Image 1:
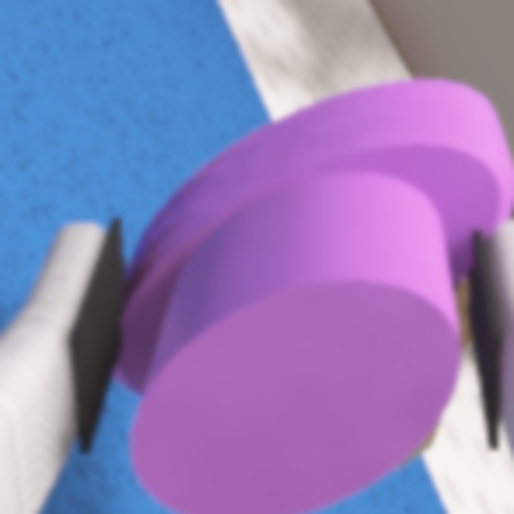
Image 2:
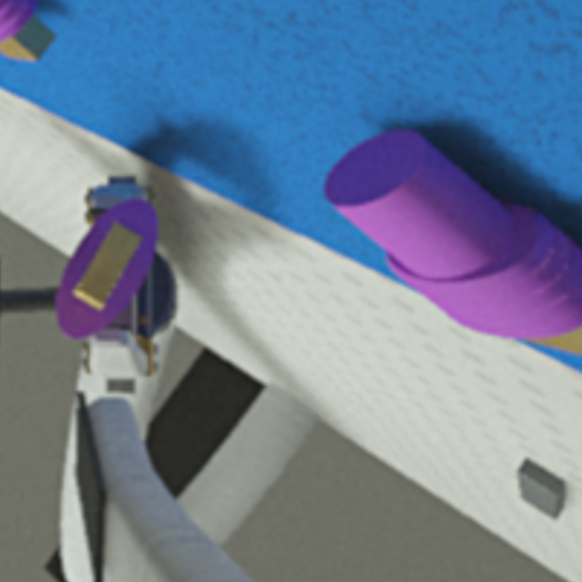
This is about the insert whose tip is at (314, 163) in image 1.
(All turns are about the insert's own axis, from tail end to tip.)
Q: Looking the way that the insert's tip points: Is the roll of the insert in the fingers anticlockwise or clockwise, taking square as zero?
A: Anticlockwise
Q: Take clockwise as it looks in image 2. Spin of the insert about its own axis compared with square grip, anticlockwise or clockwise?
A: Clockwise
